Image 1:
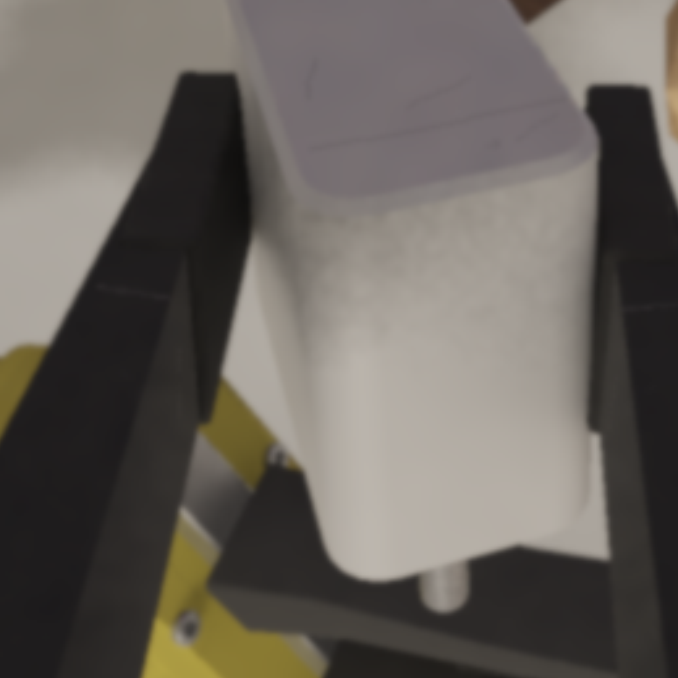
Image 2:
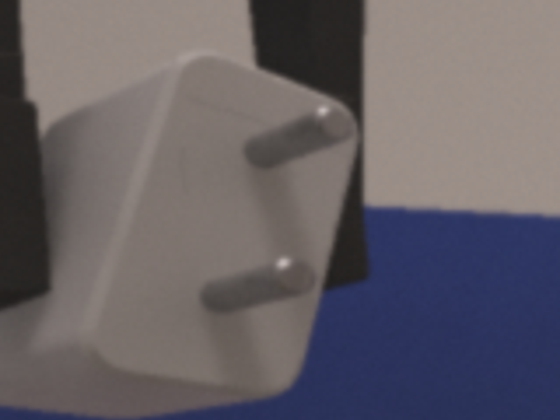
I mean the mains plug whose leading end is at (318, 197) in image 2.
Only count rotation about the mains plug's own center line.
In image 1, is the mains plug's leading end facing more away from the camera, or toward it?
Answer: Away

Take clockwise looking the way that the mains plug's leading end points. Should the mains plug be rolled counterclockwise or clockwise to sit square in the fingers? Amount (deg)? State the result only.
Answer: 18° clockwise
